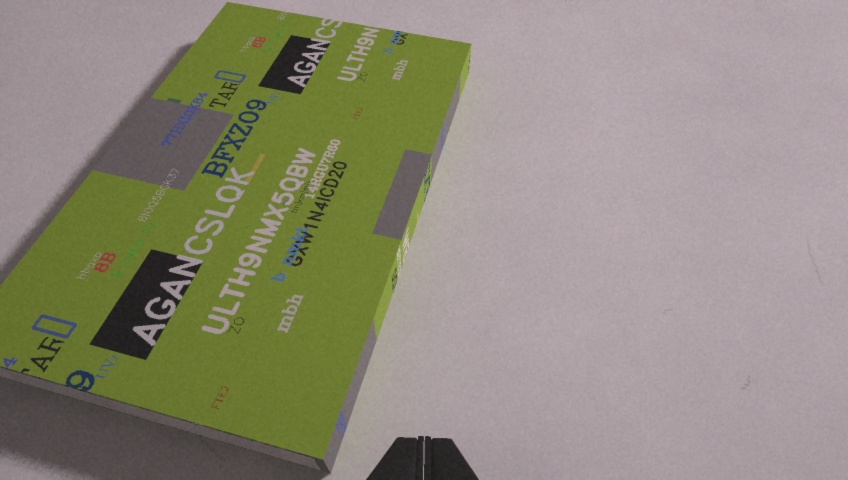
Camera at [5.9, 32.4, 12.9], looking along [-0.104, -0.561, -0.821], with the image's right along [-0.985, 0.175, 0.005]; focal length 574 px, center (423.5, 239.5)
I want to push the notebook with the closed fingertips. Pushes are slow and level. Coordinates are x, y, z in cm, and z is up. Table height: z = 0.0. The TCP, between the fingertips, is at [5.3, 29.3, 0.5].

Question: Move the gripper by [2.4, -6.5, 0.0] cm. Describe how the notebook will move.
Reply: It slides, and turns clockwise by about 10° (seen from above).

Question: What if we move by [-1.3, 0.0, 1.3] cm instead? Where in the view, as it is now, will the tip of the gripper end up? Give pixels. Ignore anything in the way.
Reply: [492, 429]
